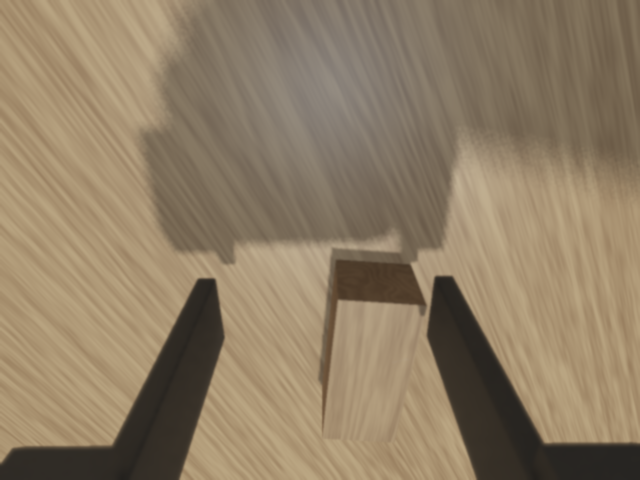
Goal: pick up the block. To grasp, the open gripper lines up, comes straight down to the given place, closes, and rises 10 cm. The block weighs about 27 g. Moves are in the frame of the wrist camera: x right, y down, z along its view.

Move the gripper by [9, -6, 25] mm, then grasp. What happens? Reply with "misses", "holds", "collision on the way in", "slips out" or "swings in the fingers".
holds

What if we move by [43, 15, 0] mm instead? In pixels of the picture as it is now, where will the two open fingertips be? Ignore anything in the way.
[370, 359] and [578, 358]

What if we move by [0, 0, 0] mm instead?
[221, 307] and [429, 305]
